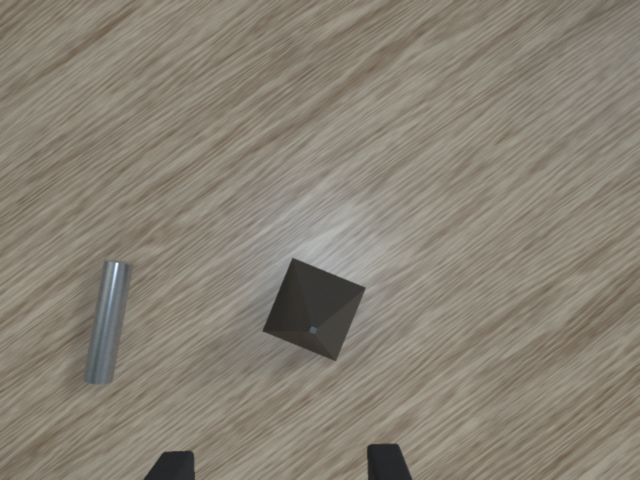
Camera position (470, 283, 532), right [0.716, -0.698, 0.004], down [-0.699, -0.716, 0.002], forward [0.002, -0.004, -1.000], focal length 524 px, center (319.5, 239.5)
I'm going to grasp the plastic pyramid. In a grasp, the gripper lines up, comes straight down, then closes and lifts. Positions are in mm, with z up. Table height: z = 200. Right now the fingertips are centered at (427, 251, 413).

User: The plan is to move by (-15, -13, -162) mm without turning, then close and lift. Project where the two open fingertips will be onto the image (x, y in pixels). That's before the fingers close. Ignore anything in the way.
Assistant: (262, 374) and (334, 371)

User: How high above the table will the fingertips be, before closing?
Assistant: 52 mm

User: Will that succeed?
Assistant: No.
